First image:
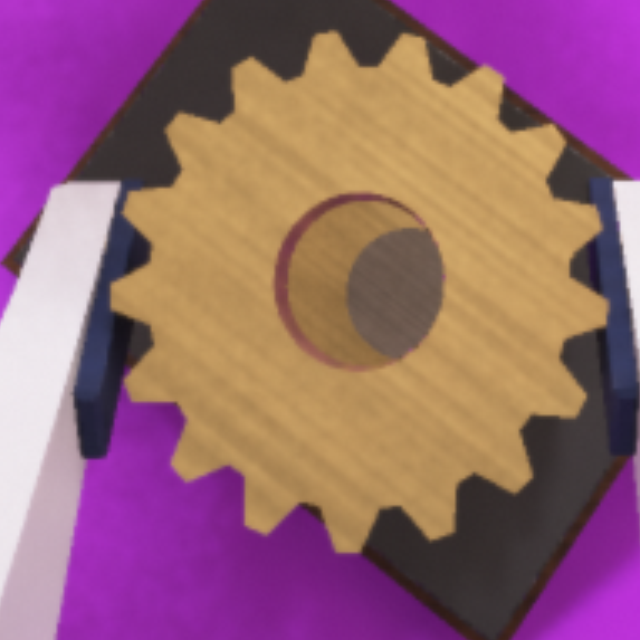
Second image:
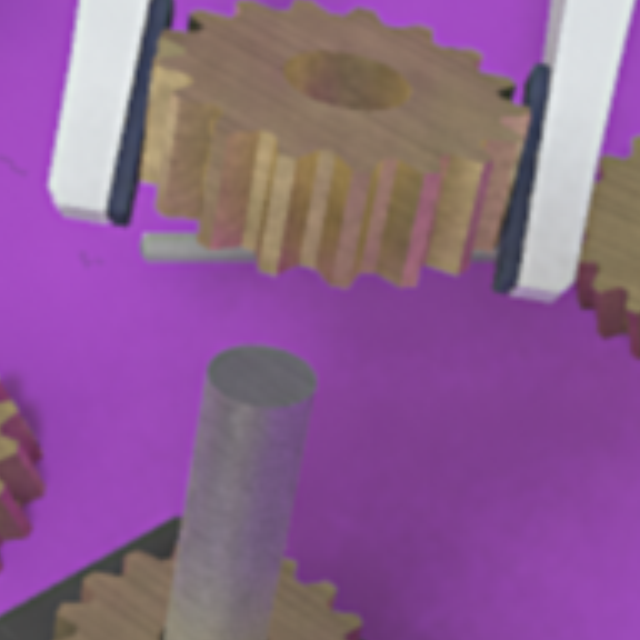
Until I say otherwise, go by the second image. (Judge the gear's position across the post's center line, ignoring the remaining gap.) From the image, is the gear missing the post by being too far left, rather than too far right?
No

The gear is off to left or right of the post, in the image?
Right

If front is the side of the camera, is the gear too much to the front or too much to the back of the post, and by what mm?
Too much to the front, 1.0 mm.
